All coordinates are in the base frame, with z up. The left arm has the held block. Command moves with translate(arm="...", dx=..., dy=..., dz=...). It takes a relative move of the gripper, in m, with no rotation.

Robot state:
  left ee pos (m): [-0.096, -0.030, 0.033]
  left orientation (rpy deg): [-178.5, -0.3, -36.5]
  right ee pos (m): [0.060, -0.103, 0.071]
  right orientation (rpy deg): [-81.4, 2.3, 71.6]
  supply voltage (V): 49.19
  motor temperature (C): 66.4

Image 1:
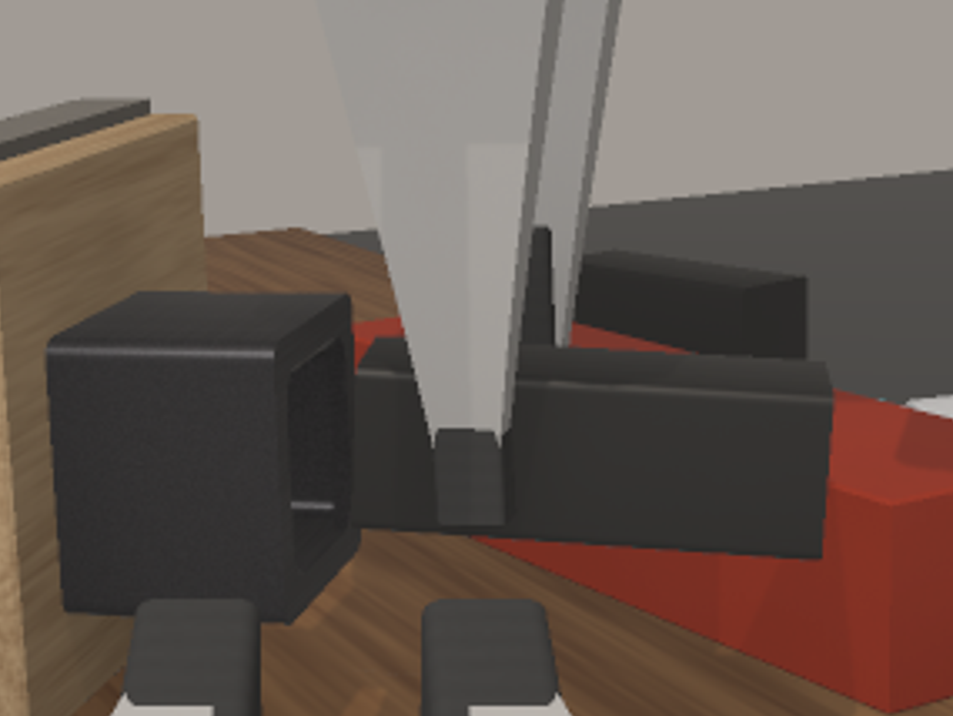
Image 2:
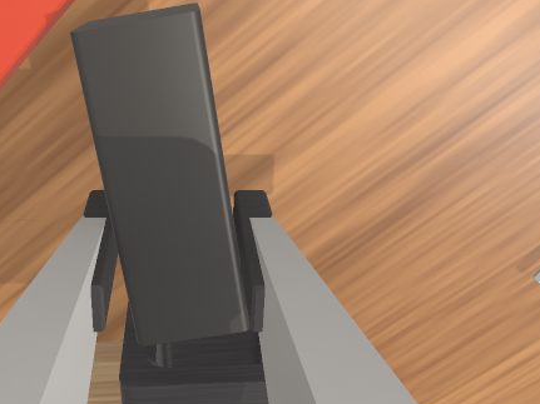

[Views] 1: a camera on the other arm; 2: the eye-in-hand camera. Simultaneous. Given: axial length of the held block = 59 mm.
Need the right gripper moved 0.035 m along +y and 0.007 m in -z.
translate(arm="right", dx=0.000, dy=0.035, dz=-0.007)
